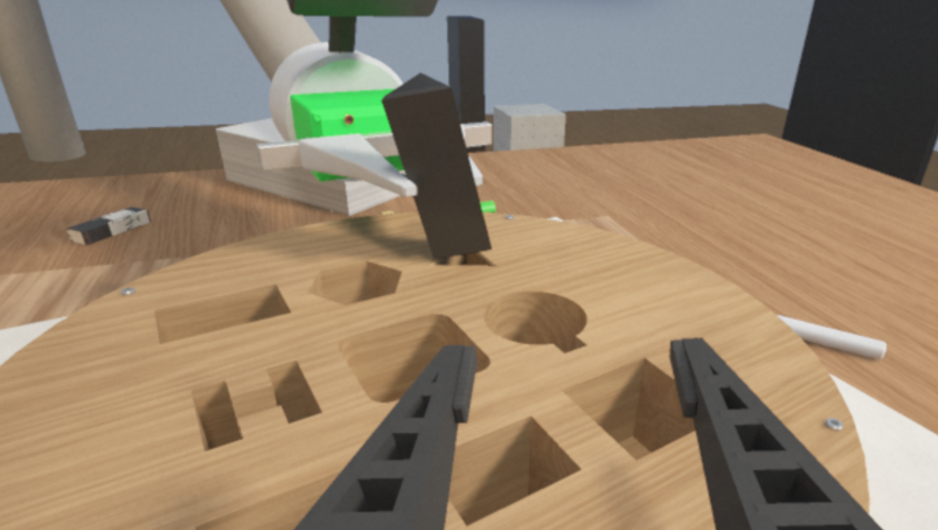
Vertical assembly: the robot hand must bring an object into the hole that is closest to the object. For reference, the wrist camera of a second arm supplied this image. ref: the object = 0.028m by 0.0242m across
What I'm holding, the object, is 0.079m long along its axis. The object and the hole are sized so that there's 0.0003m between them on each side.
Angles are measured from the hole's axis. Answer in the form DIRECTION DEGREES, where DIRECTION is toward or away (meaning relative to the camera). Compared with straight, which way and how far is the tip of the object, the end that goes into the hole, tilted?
away 9

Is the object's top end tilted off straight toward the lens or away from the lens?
Toward the lens, 9 degrees.

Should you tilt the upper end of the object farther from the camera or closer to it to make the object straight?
farther

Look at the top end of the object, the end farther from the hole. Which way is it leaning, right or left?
Left

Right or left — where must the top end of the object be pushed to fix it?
It must be pushed to the right.

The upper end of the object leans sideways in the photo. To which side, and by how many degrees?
Left, 12°
